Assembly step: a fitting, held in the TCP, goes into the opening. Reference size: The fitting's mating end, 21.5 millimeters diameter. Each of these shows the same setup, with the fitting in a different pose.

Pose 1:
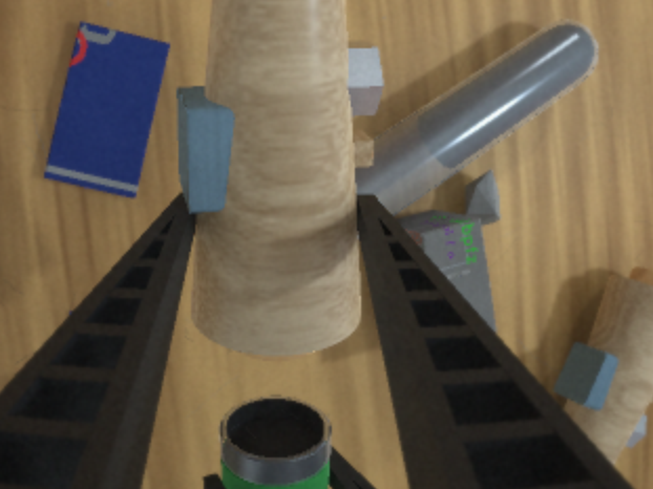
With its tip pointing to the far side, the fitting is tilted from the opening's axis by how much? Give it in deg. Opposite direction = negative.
0
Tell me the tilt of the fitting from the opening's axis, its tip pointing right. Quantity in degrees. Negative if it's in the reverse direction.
0
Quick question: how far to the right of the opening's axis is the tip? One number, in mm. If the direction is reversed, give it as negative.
0.0
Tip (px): (275, 335)

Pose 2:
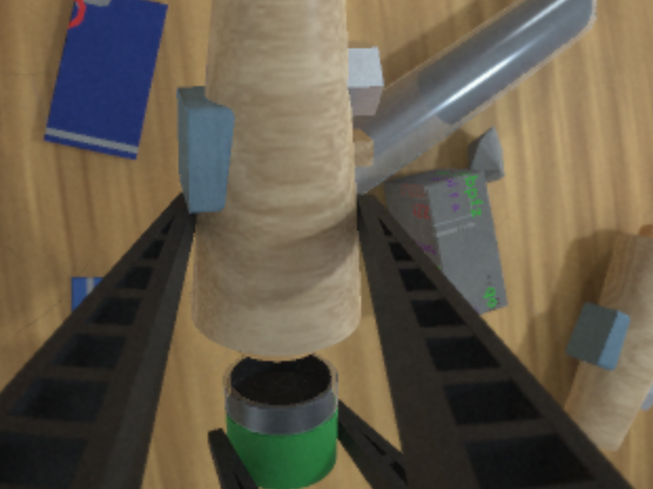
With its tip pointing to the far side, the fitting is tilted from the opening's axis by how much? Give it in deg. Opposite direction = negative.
1
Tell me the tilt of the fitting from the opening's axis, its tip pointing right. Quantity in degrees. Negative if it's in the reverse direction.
-2
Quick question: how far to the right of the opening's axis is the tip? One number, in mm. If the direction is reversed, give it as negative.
-0.8
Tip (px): (275, 335)

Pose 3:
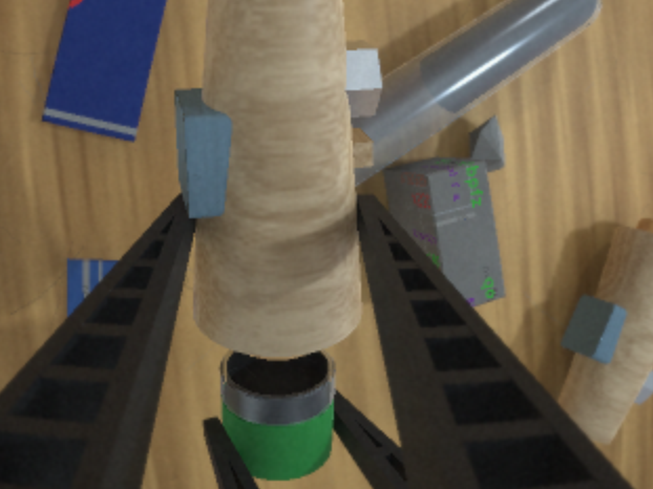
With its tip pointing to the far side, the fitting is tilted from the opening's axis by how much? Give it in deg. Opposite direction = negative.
2
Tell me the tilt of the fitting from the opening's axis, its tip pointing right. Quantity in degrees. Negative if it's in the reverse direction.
1
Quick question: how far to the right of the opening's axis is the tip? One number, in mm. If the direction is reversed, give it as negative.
0.0
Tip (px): (277, 331)

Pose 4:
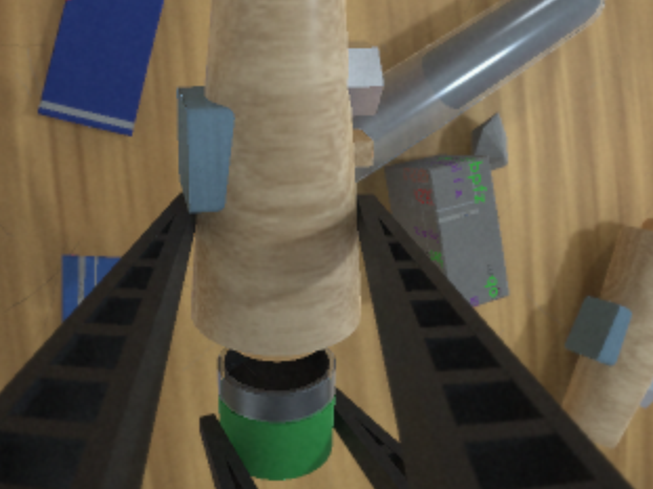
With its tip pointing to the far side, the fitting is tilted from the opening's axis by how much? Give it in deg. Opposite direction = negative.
0
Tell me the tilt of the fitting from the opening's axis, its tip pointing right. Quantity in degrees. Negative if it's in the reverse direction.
0
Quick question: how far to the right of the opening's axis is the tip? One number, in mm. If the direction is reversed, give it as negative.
-0.2
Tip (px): (275, 335)

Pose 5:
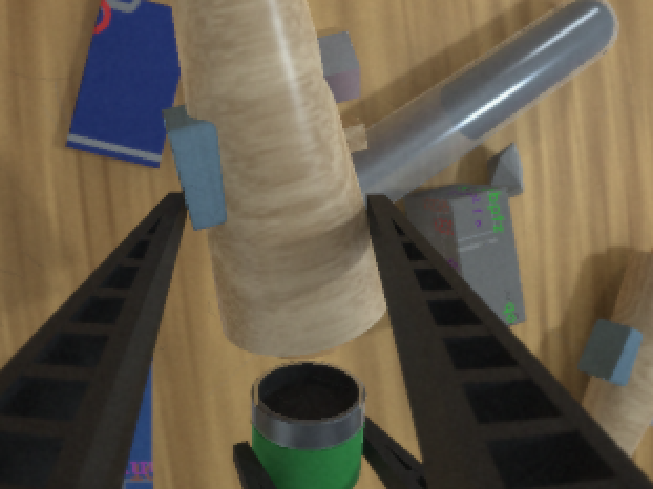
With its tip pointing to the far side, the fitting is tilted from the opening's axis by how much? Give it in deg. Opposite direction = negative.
2
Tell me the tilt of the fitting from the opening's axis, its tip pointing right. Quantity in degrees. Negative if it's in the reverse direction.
12
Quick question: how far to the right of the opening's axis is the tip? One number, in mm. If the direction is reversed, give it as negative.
0.1
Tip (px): (310, 332)

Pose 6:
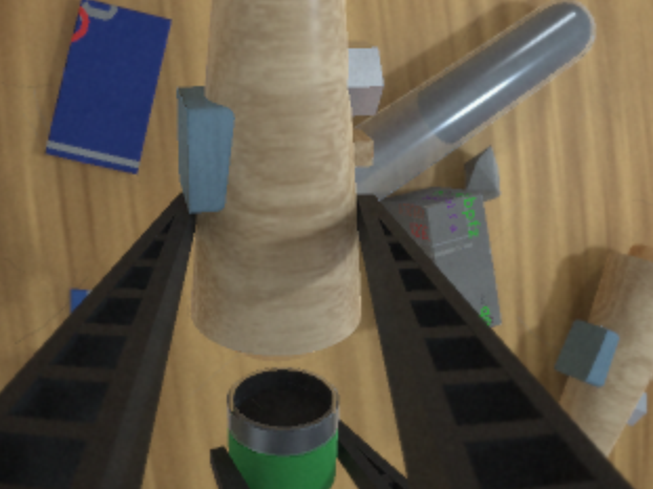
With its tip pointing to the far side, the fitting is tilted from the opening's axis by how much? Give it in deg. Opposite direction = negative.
0
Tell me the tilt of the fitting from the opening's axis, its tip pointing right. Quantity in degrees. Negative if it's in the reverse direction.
0
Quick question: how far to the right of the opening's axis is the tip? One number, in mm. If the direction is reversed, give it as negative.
-1.7
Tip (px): (275, 335)

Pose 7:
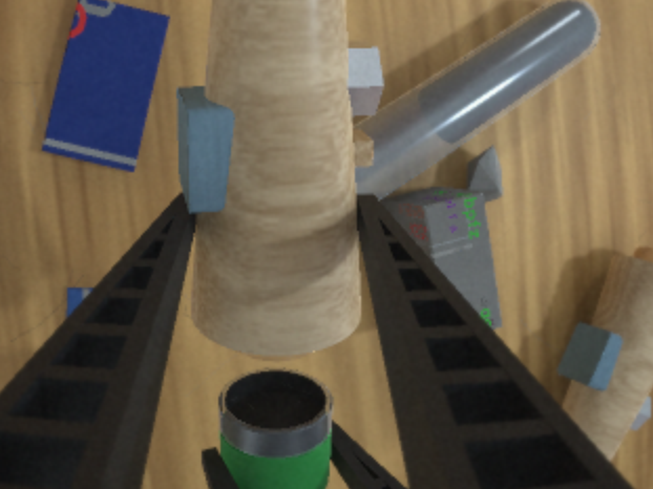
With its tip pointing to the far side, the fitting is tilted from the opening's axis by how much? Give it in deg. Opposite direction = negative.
0
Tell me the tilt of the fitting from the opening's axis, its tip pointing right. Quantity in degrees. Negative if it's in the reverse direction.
0
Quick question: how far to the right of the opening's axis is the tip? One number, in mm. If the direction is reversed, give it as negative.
0.0
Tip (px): (275, 335)

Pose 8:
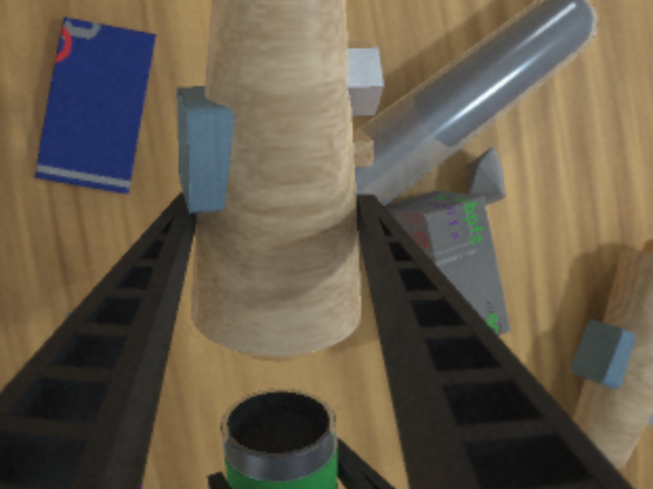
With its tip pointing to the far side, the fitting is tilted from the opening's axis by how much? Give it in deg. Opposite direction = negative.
0
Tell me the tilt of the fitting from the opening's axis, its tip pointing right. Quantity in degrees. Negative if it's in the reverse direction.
-3
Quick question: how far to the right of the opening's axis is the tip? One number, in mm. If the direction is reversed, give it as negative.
0.7
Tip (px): (275, 335)
